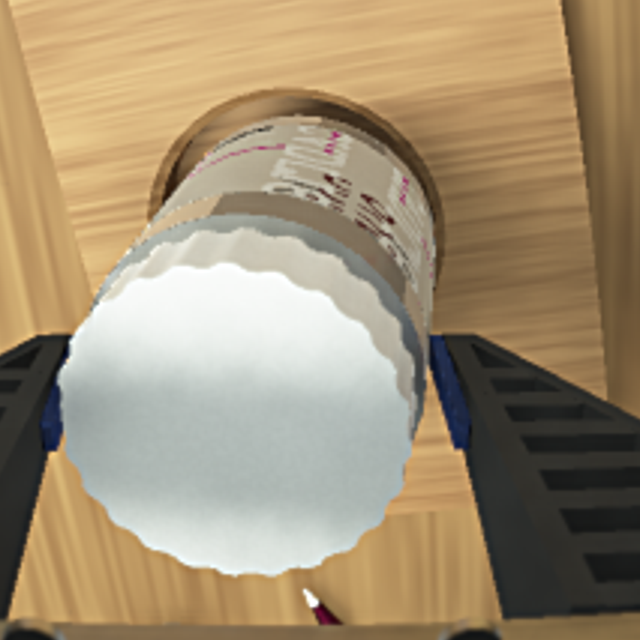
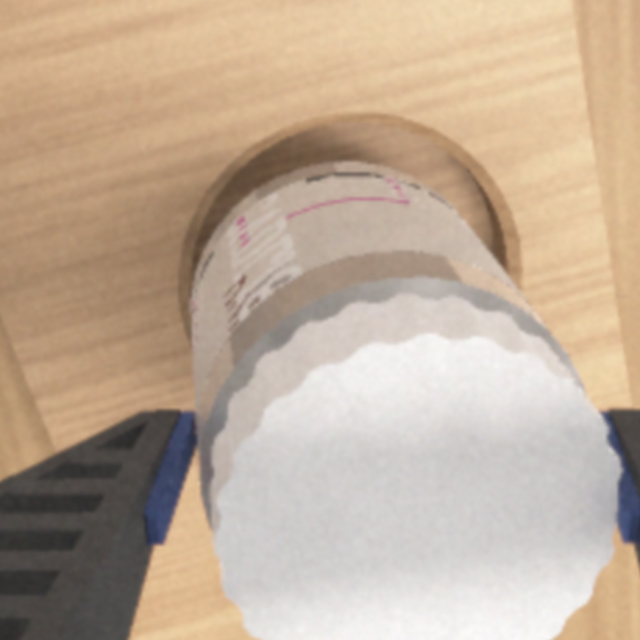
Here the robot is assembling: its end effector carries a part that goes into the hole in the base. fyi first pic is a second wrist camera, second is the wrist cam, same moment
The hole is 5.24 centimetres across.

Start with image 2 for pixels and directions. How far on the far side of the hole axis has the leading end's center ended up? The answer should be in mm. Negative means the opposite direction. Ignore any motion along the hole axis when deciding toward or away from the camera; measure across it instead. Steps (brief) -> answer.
Image 2: leading end at (341, 306), hole at (354, 287)
Image 1: leading end at (305, 239), hole at (293, 235)
Let g be the gap along the axis, d the offset away from image 2's camera, and s the offset to the right in image 2
s ≈ -3.0 mm
In image 2 it looks 2.0 mm out along the axis: 0.36 g + 0.93 d + 0.02 s = 2.0
In image 1 it looks -0.1 mm out along the axis: 0.37 g - 0.71 d + 0.6 s = -0.1
Solving: g = 5.1 mm, d = 0.3 mm
Answer: 0.3
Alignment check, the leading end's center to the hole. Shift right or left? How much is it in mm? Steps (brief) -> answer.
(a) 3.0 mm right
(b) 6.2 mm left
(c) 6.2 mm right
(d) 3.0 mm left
Leading end at (341, 306), hole at (354, 287)
Gap along the axis ≈ 5.0 mm
Pushed straight in, it lands at (337, 295)
Its miss has a component of 18.6 px left
Scale that way ≈ 6.17 px/mm
Offset = 18.6 / 6.17 = 3.0 mm
Answer: a
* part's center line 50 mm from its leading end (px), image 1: (255, 364)
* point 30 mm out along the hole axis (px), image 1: (266, 299)
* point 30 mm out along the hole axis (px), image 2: (383, 358)
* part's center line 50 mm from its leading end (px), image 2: (394, 449)
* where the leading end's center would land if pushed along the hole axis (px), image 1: (308, 230)
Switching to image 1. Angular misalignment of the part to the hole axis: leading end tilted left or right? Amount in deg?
0°
